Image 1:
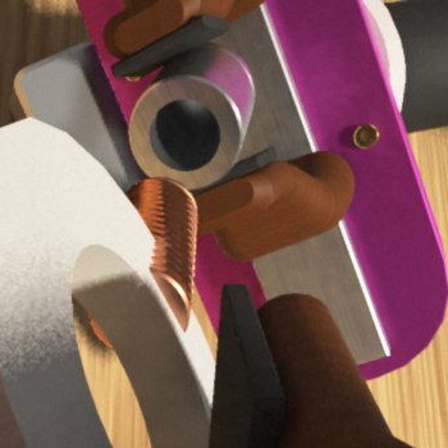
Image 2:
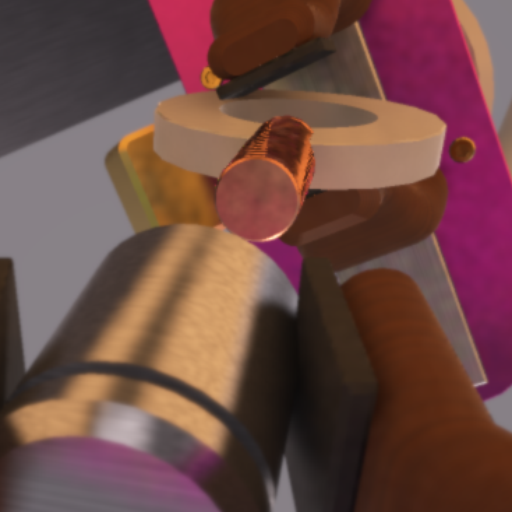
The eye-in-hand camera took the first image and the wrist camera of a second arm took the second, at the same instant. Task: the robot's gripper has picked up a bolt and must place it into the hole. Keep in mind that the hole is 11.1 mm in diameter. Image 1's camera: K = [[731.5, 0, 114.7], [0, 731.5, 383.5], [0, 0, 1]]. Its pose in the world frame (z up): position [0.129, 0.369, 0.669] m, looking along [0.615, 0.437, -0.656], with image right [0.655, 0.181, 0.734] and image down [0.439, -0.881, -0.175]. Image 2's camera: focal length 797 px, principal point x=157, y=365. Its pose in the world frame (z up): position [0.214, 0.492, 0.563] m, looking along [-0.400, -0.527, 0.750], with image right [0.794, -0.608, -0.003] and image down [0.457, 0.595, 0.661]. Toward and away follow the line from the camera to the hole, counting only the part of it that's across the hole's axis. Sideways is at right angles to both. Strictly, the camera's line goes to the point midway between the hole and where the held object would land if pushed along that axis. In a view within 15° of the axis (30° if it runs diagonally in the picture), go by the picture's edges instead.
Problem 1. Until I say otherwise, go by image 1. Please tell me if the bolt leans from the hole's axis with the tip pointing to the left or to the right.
left
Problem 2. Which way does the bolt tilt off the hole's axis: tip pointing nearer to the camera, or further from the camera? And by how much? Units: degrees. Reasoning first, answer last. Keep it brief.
If it were straight, the bolt would be seen about 26° from end-on
It's seen about 21° from end-on
Its rear end leans 26 - 21 = 5° nearer to the camera, so its tip points further from the camera
Answer: 5 deg further
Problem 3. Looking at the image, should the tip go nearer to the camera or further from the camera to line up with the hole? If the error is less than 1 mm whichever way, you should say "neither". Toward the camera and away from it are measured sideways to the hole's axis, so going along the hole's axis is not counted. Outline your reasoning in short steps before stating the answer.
Image 1: tip at x=158, y=214, hole at x=184, y=136
Image 2: tip at x=256, y=200, hole at x=193, y=325
Let g be the gap along the axis, d the offset away from image 1's camera, and s the offset to the right in image 1
s ≈ 1.4 mm
In image 1 it looks 9.4 mm out along the axis: 0.34 g + 0.94 d - 0.02 s = 9.4
In image 2 it looks 15.4 mm out along the axis: 0.55 g + 0.78 d - 0.29 s = 15.4
Solving: g = 29.8 mm, d = -0.7 mm
Answer: neither
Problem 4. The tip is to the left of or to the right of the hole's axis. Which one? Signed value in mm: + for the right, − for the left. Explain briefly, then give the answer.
Tip at x=158, y=214, hole at x=184, y=136
Gap along the axis ≈ 29.7 mm
Pushed straight in, it lands at x=194, y=137
Its miss has a component of 9.1 px to the right
Scale that way ≈ 6.48 px/mm
Offset = 9.1 / 6.48 = 1.4 mm
Answer: 1.4
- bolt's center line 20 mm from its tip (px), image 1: x=144, y=287
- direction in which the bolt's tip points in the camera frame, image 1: [0.12, -0.56, 0.82]
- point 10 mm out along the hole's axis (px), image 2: x=216, y=269
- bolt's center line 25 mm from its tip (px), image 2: x=283, y=152
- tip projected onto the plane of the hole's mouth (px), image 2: x=202, y=340
